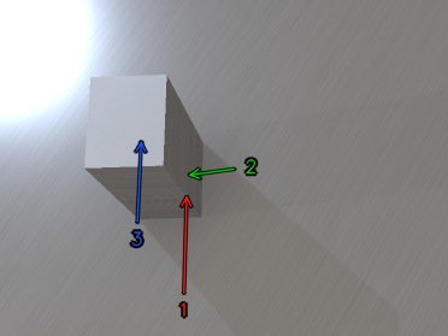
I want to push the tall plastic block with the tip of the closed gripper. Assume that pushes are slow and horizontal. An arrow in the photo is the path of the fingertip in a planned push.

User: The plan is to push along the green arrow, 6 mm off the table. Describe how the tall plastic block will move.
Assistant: It slides along with almost no turn.

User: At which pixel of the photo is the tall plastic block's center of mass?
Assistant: (151, 153)

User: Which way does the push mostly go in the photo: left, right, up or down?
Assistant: left

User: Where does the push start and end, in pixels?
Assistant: From (234, 169) to (189, 175)
